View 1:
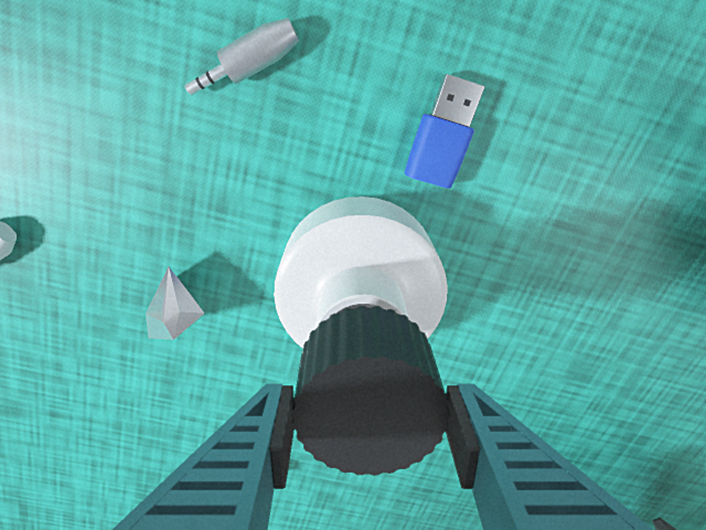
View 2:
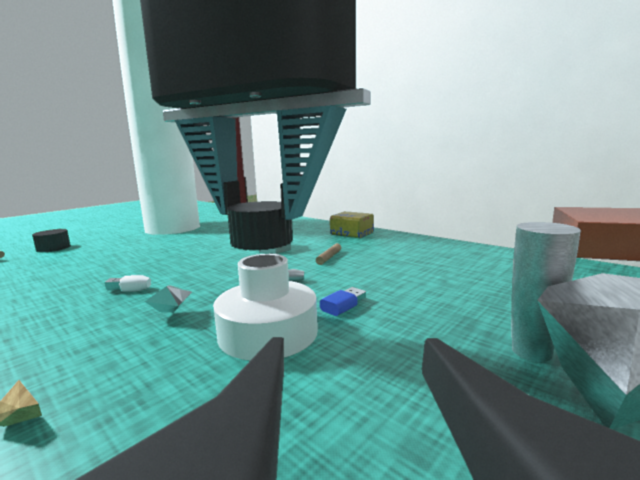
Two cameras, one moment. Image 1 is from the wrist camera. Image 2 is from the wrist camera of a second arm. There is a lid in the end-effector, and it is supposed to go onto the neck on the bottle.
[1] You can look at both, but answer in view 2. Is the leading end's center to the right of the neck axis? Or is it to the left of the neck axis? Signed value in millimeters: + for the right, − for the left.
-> 0.4
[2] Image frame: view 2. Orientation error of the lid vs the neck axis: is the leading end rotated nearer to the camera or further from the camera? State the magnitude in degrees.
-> 0 degrees
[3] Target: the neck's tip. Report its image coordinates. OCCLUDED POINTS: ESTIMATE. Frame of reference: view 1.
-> (363, 337)
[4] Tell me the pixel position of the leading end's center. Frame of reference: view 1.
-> (366, 362)
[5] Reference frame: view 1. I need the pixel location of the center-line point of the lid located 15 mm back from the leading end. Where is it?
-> (369, 406)
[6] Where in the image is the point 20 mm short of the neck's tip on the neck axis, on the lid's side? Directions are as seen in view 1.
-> (366, 388)
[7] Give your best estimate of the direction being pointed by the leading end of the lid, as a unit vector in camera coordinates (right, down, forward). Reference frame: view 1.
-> [0.00, -0.41, 0.91]
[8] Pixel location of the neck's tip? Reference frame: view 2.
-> (262, 260)
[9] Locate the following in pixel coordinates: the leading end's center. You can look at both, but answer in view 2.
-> (262, 241)
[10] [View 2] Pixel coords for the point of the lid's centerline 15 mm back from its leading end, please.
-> (260, 213)
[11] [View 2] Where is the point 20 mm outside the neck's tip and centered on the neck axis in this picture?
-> (260, 224)
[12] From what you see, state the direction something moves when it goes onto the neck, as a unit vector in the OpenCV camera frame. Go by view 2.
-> [0.04, 0.97, 0.25]
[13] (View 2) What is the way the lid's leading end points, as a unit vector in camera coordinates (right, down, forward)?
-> [0.04, 0.97, 0.25]
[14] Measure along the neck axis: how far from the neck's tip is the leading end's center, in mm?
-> 10.6 mm
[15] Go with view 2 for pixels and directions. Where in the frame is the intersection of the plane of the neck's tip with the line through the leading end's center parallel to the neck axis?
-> (263, 260)
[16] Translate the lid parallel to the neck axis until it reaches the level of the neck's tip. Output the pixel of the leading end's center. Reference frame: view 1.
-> (364, 337)
